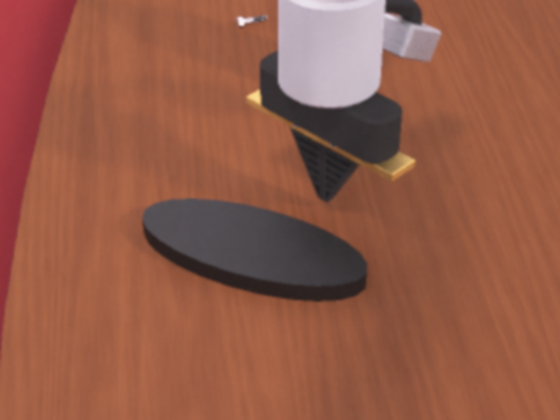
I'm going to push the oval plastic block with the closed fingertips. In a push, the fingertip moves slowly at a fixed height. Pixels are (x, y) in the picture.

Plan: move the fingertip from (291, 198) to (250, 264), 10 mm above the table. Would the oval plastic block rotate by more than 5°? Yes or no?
Yes
